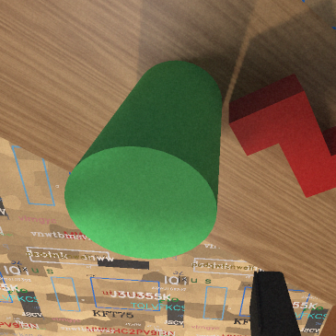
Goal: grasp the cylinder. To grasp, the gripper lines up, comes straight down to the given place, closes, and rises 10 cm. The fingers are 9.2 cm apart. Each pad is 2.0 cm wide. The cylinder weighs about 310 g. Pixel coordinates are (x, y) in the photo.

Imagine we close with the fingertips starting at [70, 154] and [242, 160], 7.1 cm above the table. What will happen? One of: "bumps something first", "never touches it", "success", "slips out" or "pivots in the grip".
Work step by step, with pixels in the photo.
Way in: clear.
The fingers overlap it by 3.7 cm from their tips.
Width at the pads: 6.3 cm
Once gripped, the pads press on it head-on.
Weight: about 310 g
Center of mass: [165, 141], 0.1 cm horizontally from the middle of where it's gripped
The pads can hold that.
Answer: success
